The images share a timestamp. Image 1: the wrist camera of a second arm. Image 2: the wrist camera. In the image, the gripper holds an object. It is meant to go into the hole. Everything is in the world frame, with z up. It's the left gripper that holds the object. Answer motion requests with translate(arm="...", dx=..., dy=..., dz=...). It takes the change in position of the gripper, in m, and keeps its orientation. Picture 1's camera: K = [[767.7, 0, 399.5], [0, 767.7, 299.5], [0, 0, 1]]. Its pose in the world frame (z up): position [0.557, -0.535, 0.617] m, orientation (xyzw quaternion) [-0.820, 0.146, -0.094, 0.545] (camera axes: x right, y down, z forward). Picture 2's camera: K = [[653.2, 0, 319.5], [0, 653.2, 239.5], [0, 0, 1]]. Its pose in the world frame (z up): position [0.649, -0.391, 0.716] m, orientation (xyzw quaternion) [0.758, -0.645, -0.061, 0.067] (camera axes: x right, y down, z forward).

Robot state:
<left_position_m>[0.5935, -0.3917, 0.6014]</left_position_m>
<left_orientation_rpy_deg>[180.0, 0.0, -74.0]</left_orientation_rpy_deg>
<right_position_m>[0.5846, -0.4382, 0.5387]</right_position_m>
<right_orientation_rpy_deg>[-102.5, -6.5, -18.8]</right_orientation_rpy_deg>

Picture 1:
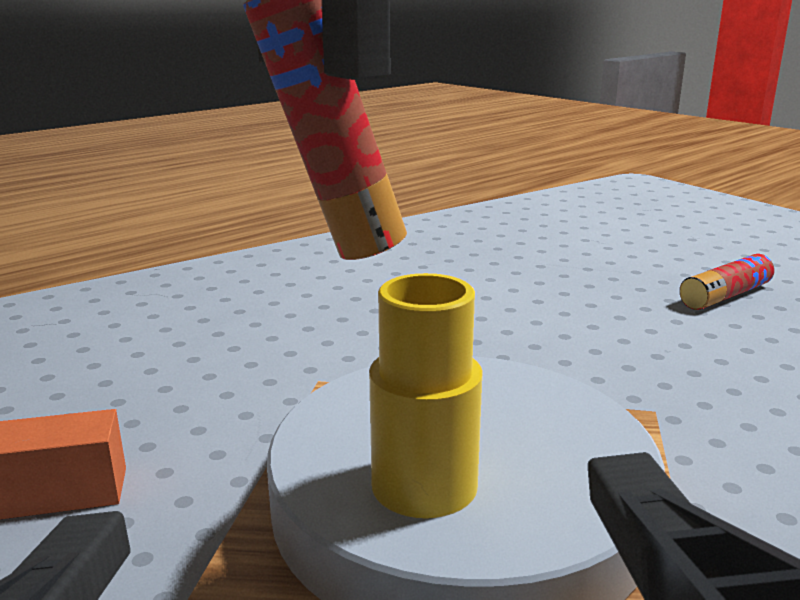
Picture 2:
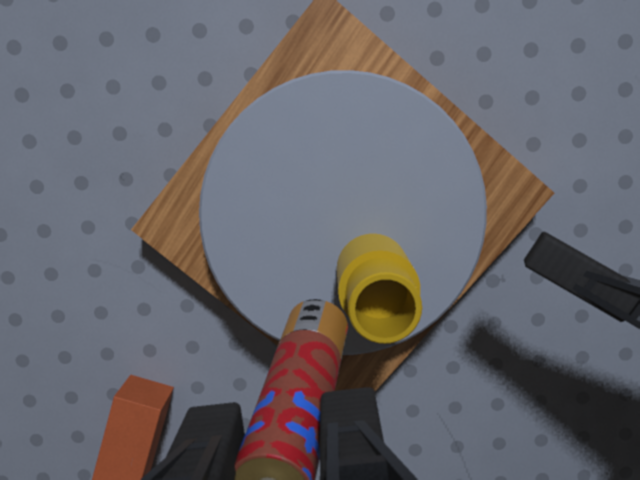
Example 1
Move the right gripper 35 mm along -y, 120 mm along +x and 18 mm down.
translate(arm="right", dx=0.1200, dy=-0.0350, dz=-0.0180)
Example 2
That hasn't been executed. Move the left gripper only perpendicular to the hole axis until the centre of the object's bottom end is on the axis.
translate(arm="left", dx=0.0051, dy=-0.0157, dz=0.0000)
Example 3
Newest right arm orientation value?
[-102.5, -6.5, -18.8]
